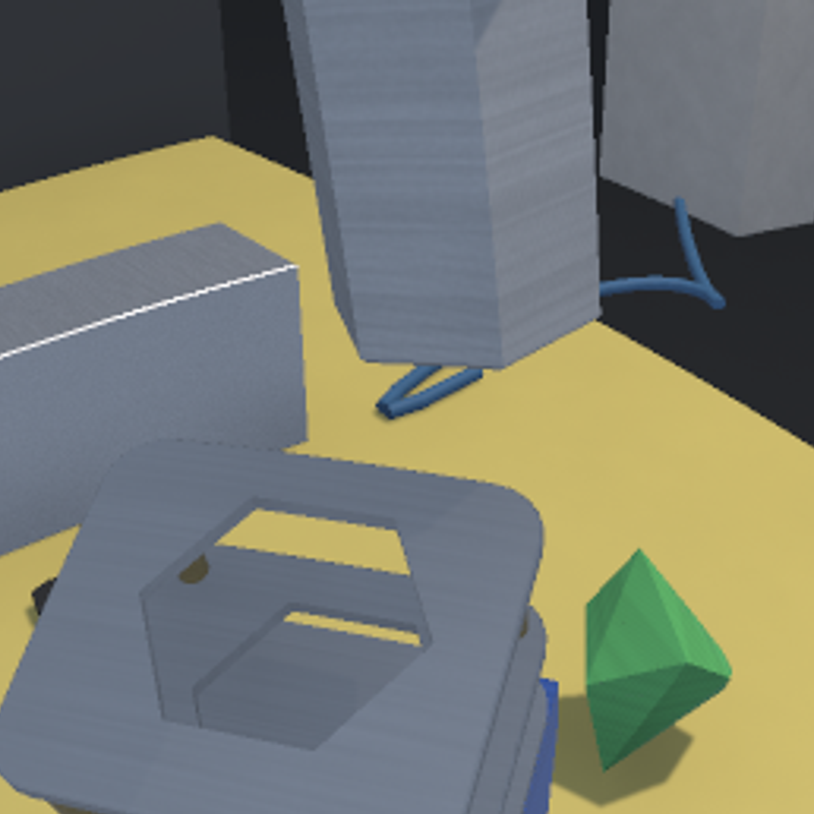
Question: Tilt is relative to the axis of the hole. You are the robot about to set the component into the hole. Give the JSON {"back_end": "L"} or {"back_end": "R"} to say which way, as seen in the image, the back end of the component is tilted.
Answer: {"back_end": "R"}
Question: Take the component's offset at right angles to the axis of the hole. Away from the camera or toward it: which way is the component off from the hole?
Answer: away
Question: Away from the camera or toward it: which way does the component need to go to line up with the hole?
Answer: toward
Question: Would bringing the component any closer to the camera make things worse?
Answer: No
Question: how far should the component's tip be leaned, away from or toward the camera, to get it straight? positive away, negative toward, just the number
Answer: +18°
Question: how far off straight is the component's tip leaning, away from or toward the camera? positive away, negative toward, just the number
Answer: -18°
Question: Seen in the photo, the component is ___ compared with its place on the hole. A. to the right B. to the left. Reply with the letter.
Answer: A
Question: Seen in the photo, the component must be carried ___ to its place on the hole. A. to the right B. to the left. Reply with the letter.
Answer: B
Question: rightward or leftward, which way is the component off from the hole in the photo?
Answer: rightward
